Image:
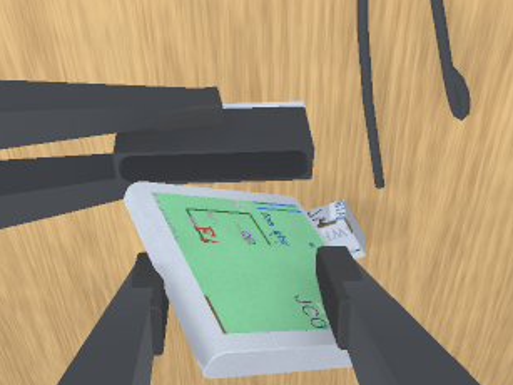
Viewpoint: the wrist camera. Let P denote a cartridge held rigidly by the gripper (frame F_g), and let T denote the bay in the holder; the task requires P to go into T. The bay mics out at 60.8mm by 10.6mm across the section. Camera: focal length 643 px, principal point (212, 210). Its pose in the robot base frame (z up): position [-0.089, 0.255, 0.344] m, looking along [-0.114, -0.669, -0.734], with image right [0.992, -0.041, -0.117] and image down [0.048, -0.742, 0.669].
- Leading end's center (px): (216, 200)
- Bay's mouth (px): (214, 166)
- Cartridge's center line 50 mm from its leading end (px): (293, 326)
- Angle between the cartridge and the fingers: 31°
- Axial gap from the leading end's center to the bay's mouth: 16.9 mm
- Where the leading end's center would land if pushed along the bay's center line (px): (214, 165)

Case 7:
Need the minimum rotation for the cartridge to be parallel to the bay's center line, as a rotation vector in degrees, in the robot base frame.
[-2, -21, 0]

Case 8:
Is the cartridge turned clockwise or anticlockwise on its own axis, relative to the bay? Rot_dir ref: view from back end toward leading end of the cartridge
Clockwise

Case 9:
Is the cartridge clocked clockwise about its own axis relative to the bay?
Yes

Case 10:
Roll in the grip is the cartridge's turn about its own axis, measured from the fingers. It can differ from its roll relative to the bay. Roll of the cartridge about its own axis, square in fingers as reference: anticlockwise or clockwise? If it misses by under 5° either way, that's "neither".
Clockwise

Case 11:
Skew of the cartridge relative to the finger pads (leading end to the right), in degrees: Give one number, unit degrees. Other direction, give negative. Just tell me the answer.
-21

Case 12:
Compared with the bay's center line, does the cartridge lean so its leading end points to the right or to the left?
Left

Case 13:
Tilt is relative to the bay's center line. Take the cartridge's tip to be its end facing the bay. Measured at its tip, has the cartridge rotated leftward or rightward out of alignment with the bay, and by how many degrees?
Leftward, 21°
